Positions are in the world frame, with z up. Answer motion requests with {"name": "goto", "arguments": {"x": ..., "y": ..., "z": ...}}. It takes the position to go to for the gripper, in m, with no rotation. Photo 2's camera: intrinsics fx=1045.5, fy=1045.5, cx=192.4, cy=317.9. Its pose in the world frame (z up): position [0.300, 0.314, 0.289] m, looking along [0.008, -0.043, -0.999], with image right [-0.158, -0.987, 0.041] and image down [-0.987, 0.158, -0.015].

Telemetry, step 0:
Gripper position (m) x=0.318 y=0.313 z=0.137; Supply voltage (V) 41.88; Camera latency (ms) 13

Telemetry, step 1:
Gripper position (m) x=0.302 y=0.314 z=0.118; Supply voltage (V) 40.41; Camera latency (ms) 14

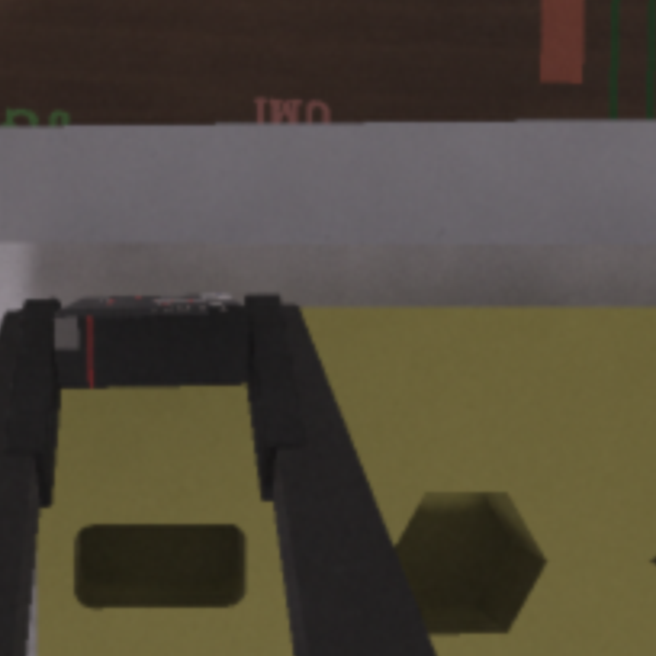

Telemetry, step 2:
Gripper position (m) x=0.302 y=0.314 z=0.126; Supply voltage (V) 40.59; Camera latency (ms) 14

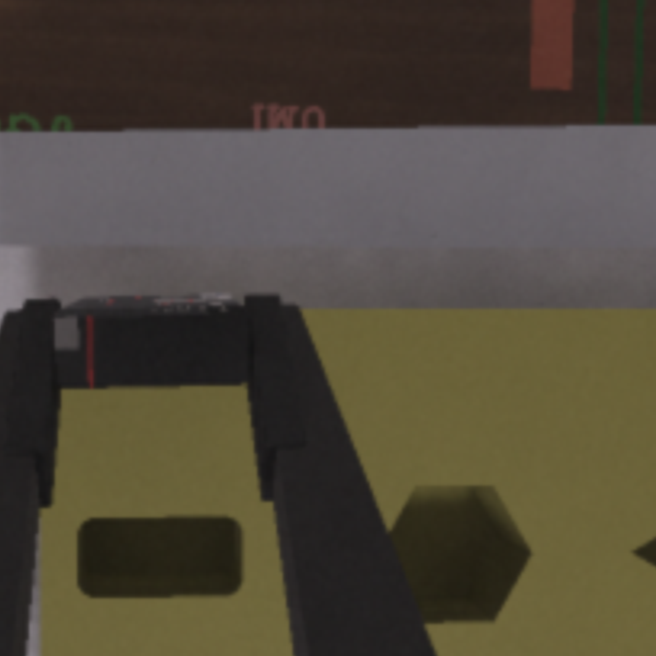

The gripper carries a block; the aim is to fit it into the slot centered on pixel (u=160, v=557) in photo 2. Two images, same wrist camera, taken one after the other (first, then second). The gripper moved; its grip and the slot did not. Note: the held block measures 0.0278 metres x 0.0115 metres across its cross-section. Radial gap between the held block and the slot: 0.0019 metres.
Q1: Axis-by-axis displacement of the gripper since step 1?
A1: x=0.000 y=0.000 z=0.008
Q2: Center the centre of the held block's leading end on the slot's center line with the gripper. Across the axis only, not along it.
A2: {"name": "goto", "arguments": {"x": 0.259, "y": 0.320, "z": 0.126}}
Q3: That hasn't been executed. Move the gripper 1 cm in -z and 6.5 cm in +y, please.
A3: {"name": "goto", "arguments": {"x": 0.302, "y": 0.379, "z": 0.116}}
